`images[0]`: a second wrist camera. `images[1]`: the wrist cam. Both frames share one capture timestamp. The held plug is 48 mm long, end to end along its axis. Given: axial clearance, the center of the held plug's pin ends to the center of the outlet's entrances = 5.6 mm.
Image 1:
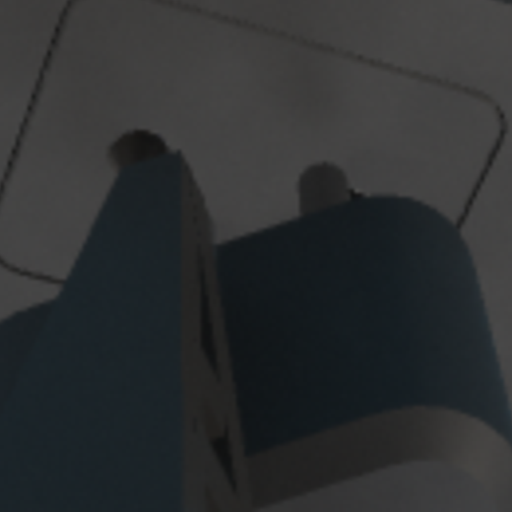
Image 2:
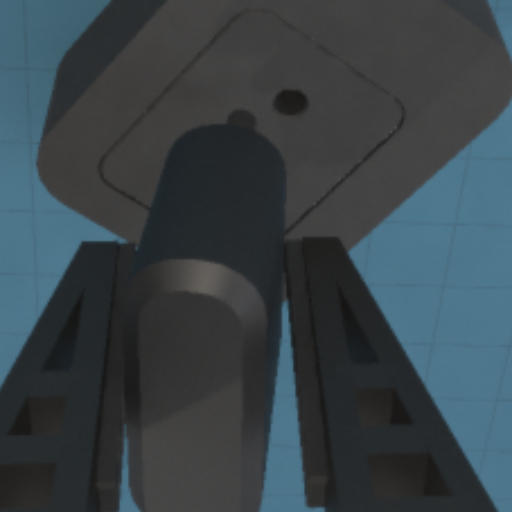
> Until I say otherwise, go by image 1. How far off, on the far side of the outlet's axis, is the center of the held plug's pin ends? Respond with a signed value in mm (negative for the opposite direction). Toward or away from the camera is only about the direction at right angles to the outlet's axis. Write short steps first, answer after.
Image 1: tip at (218, 217), outlet at (241, 184)
Image 2: tip at (241, 175), outlet at (249, 143)
Let g be the gap along the axis, d the offset away from image 1's camera, and s the offset to the right in image 1
s ≈ -1.9 mm
In image 1 it looks 2.8 mm out along the axis: 0.6 g + 0.8 d + 0.01 s = 2.8
In image 2 it looks -1.4 mm across the axis (right is positive): 0.92 d + 0.4 s = -1.4
Solving: g = 5.6 mm, d = -0.7 mm
Answer: -0.7

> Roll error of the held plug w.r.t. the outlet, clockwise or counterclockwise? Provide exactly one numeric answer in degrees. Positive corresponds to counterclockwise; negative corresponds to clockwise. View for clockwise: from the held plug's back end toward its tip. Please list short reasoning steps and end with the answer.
Across its tip, its midline runs from (92, 259) to (345, 174)
Matched to the outlet, that would run from (89, 180) to (344, 253)
So it's rolled about 39° counterclockwise
Answer: 39

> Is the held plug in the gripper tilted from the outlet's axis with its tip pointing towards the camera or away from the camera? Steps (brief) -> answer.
If it were straight, the held plug would be seen about 38° from end-on
It's seen about 30° from end-on
Its back end leans 38 - 30 = 8° towards the camera, so its tip points away from the camera
Answer: Away

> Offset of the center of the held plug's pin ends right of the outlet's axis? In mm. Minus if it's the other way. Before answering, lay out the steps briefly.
Tip at (218, 217), outlet at (241, 184)
Gap along the axis ≈ 5.6 mm
Pushed straight in, it lands at (220, 177)
Its miss has a component of 21.8 px left
Scale that way ≈ 11.27 px/mm
Offset = 21.8 / 11.27 = 1.9 mm
Answer: -1.9

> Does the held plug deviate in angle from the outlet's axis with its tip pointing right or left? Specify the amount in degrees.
2 deg left

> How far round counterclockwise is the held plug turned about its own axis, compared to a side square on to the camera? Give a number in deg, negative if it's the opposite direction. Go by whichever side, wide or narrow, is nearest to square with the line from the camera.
19
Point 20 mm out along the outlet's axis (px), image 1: (237, 338)
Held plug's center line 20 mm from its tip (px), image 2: (224, 260)
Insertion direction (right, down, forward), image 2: [-0.02, -0.48, 0.88]
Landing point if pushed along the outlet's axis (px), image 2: (241, 151)

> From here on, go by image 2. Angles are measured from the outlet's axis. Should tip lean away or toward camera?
toward

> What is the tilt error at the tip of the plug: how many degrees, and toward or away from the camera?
5° away from the camera

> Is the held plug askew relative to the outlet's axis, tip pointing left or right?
Right

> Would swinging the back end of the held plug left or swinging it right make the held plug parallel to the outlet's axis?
Right
